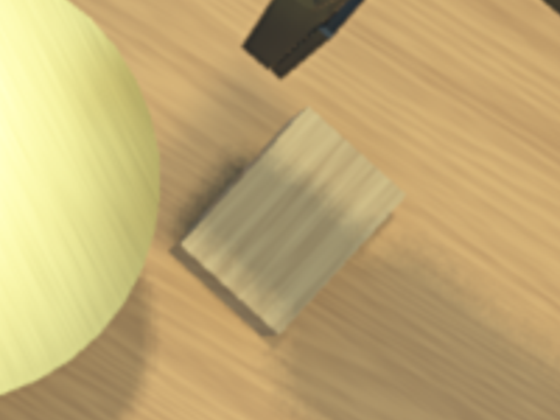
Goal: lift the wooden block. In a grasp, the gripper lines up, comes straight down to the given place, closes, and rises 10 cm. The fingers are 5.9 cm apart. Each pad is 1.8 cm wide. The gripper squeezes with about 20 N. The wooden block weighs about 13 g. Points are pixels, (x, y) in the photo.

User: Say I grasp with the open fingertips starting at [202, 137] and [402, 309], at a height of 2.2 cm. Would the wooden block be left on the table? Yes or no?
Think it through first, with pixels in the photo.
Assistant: Way in: clear.
Between the pads: nothing. They close 0.5 cm short of it.
Answer: Yes
